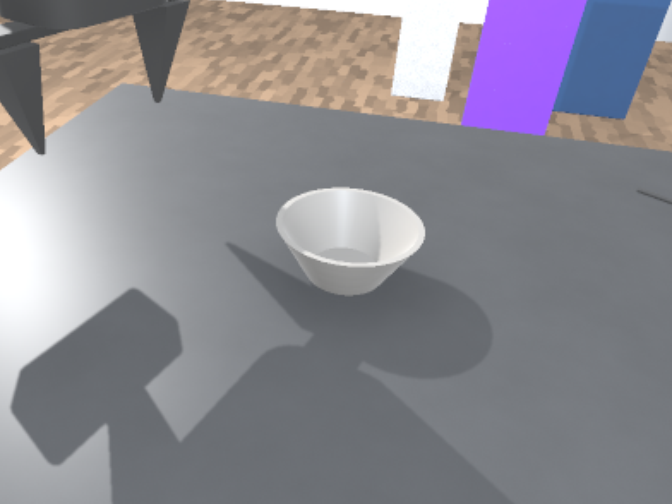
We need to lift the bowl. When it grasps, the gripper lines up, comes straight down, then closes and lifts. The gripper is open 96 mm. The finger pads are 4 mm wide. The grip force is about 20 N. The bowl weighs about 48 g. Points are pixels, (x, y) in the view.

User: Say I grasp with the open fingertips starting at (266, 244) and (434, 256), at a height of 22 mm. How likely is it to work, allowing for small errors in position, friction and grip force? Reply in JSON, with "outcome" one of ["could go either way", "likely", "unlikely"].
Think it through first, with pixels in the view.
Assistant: Way in: clear.
The fingers overlap it by 12 mm from their tips.
Width at the pads: 83 mm
Once gripped, the pads press on it head-on.
Weight: about 48 g
Center of mass: (346, 250), 10 mm horizontally from the middle of where it's gripped
The pads can hold that.
Answer: {"outcome": "likely"}
